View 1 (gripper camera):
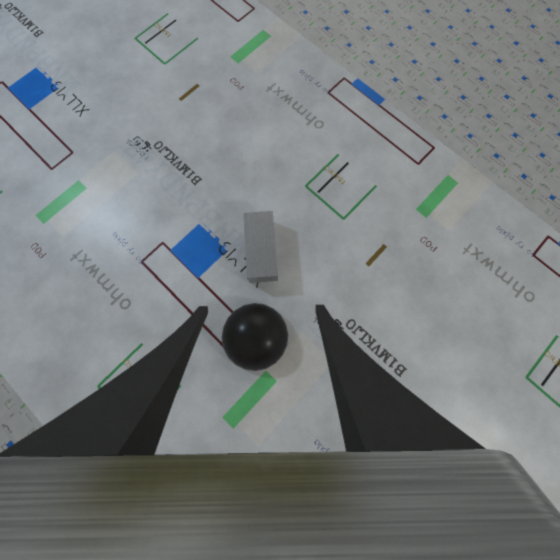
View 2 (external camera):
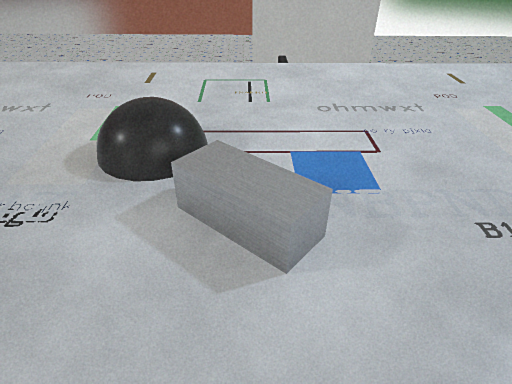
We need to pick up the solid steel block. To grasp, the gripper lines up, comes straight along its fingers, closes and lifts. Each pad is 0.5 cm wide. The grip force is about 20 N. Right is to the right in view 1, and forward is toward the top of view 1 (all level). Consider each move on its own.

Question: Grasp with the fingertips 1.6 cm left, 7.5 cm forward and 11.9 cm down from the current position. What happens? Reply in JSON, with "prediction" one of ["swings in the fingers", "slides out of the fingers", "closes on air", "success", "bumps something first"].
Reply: {"prediction": "success"}

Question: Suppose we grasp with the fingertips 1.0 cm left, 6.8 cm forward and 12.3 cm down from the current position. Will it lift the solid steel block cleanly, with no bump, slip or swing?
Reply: Yes.

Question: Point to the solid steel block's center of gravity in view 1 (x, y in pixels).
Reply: [261, 247]

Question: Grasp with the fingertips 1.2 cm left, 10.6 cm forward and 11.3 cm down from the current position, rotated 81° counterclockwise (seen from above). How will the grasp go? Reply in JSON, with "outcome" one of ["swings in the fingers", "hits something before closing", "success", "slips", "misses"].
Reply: {"outcome": "hits something before closing"}

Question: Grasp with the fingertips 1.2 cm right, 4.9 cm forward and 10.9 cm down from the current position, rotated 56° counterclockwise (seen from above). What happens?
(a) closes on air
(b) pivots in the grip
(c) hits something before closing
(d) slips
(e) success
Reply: d

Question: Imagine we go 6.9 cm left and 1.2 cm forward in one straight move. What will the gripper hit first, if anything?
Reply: Nothing

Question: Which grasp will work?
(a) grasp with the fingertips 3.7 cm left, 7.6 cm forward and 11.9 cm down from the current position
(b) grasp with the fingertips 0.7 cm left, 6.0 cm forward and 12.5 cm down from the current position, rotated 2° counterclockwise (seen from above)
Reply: (b)

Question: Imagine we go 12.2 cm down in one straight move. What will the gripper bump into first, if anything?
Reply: The dome

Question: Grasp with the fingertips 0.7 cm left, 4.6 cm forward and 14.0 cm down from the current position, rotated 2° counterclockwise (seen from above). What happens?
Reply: A finger hits the table on the way in.

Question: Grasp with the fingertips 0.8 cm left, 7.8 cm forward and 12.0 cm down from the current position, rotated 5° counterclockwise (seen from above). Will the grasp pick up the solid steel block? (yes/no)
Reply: yes

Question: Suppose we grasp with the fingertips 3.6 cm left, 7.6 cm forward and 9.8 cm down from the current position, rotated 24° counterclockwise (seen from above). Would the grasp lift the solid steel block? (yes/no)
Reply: no

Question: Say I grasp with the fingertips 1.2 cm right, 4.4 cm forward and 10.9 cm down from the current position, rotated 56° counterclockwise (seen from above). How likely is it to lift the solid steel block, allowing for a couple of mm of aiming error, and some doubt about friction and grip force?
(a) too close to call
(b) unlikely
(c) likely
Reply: b

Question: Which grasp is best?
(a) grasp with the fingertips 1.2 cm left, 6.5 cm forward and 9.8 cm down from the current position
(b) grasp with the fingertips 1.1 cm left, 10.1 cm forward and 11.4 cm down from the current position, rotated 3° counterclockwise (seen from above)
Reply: (b)
